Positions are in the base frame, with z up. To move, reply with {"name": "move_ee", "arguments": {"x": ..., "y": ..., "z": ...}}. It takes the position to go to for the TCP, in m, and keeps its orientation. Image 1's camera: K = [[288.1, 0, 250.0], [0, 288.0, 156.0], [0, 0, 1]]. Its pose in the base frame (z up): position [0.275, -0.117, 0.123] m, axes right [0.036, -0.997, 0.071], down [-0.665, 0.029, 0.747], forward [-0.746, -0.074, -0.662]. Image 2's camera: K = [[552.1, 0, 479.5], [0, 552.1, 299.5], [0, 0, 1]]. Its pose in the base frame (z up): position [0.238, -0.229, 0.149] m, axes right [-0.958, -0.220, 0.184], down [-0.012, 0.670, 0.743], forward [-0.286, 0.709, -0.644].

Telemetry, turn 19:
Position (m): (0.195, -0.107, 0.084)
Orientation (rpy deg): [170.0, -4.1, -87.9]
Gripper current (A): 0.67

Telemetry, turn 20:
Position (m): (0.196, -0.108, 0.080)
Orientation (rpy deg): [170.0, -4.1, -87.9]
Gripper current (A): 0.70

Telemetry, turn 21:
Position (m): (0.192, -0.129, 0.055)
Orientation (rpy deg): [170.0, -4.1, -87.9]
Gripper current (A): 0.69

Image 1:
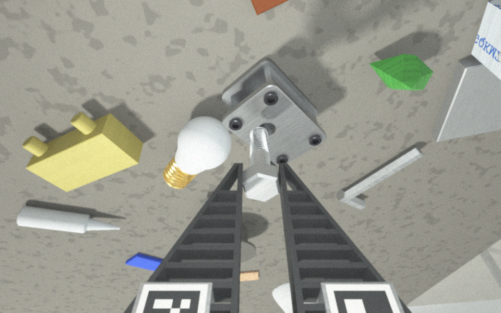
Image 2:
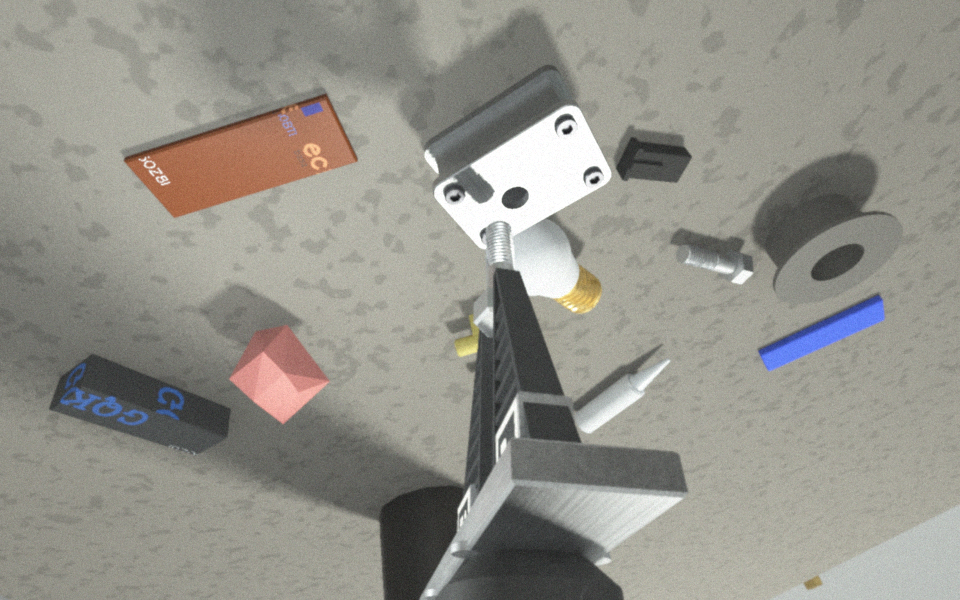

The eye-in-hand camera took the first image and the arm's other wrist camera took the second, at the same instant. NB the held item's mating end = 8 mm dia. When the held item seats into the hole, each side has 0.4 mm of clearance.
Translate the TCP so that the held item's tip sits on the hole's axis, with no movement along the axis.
{"name": "move_ee", "arguments": {"x": 0.186, "y": -0.134, "z": 0.055}}
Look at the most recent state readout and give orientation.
[170.0, -4.1, -87.9]
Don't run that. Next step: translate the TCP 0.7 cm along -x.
{"name": "move_ee", "arguments": {"x": 0.185, "y": -0.129, "z": 0.055}}
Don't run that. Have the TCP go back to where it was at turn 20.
{"name": "move_ee", "arguments": {"x": 0.196, "y": -0.108, "z": 0.080}}
